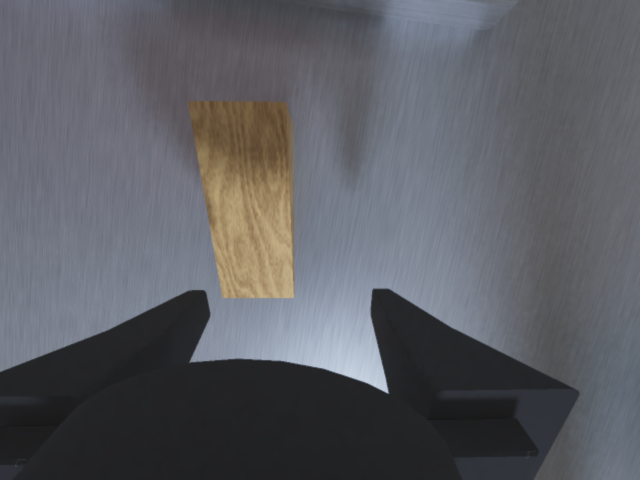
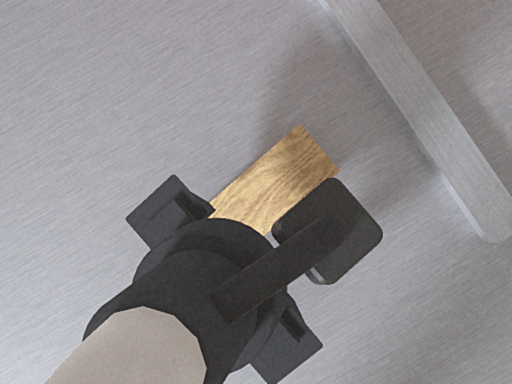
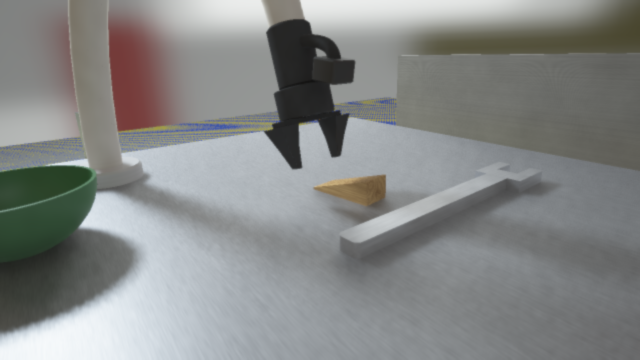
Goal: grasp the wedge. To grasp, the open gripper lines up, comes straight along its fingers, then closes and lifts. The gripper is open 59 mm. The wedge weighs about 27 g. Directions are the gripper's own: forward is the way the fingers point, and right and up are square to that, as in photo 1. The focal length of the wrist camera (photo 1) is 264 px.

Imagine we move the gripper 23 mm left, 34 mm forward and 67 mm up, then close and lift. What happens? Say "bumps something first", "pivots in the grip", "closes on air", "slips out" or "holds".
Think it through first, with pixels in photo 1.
Open fingertips: (153, 104) and (308, 104)
Their height above the table: 21 mm
Way in: clear.
The fingers overlap it by 7 mm from their tips.
Width at the pads: 34 mm
Once gripped, the pads press on it head-on.
Weight: about 27 g
Center of mass: (251, 189)
The pads can hold that.
Answer: holds
